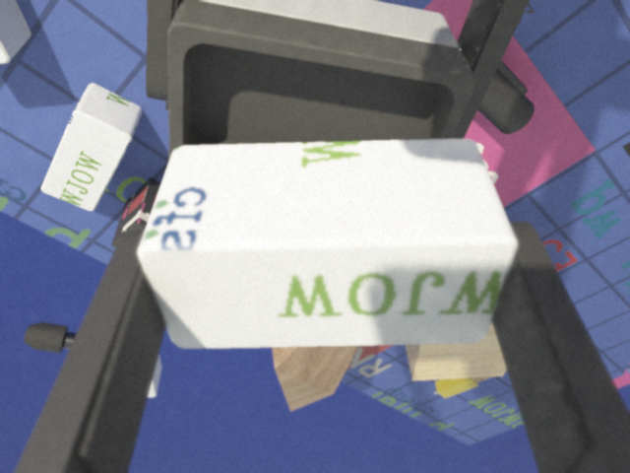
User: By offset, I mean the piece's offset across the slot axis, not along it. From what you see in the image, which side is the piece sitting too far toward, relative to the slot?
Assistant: The right
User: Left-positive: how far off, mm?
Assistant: -1 mm
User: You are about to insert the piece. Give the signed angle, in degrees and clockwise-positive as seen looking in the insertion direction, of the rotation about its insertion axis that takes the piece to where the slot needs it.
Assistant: +12°
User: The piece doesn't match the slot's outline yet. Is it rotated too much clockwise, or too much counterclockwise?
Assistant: It's rotated too much counterclockwise.
